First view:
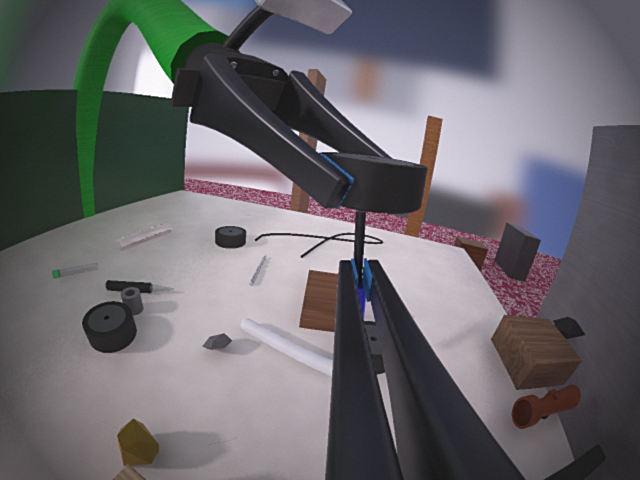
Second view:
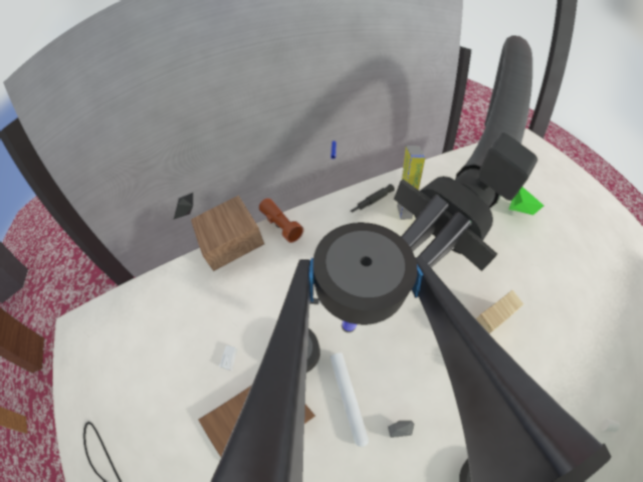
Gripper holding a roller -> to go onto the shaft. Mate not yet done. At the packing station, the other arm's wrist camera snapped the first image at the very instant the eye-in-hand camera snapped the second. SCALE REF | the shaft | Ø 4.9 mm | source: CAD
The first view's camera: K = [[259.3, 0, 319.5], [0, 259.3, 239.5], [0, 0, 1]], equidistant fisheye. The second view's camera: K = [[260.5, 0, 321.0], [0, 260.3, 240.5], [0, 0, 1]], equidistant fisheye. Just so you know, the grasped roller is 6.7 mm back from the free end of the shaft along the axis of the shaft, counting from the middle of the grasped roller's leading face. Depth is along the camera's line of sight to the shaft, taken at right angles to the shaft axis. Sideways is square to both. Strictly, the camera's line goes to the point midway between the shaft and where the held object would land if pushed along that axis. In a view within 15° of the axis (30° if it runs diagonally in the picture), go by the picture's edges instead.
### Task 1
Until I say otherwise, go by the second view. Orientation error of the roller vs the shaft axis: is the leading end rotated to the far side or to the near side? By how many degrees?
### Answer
5° to the near side
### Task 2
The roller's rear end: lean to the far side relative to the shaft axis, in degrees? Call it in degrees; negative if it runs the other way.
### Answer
5
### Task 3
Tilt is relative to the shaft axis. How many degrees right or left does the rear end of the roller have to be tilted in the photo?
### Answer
2° right.
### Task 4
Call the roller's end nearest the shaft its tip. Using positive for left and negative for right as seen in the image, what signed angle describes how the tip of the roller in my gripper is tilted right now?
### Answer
-2°
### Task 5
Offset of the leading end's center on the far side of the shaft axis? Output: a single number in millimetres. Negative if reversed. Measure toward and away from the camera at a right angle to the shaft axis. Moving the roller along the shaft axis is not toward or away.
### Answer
4
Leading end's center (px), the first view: [368, 198]
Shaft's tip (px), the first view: [360, 211]
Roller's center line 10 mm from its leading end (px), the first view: [371, 176]
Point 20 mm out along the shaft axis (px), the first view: [362, 167]
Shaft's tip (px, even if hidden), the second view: [359, 293]
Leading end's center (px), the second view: [361, 281]
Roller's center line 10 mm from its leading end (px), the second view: [364, 270]
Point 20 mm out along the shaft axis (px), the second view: [365, 277]
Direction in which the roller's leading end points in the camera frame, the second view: [0.01, 0.62, 0.78]
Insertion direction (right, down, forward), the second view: [0.01, 0.54, 0.84]
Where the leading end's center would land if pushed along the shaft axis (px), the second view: [359, 286]
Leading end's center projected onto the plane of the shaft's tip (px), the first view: [367, 212]
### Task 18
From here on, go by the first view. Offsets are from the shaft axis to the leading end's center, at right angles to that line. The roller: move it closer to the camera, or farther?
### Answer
Farther
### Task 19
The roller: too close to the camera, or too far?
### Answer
Too close
